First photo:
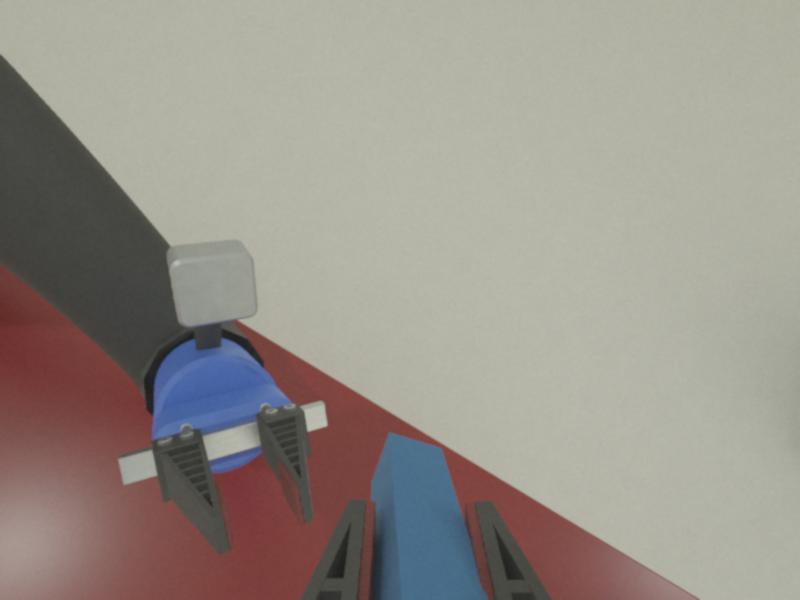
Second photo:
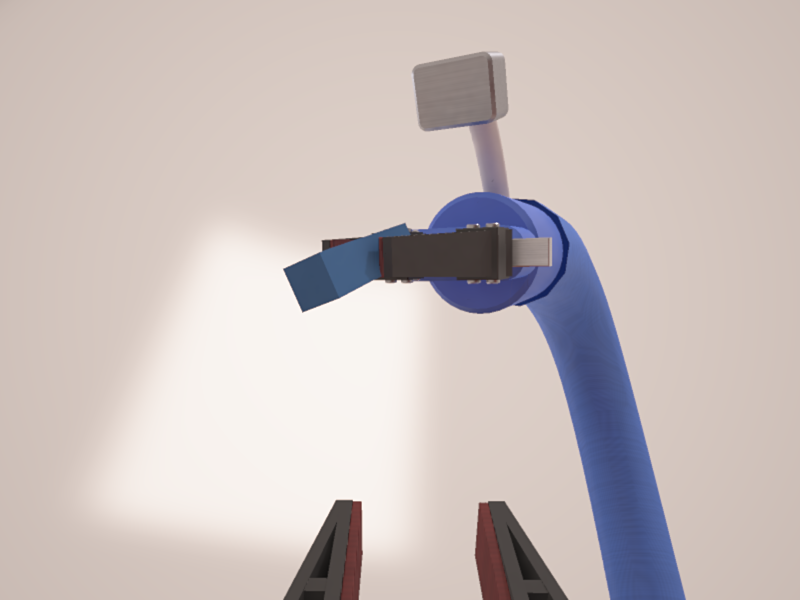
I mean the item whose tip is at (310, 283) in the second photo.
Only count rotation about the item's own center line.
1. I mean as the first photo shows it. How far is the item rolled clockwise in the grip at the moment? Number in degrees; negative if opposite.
18.2

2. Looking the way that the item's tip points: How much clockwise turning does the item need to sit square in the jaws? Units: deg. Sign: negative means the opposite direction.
-18.2

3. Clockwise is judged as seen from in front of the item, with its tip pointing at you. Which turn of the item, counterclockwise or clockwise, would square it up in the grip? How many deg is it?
Clockwise, 18.2°

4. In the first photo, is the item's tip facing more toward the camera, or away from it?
Away
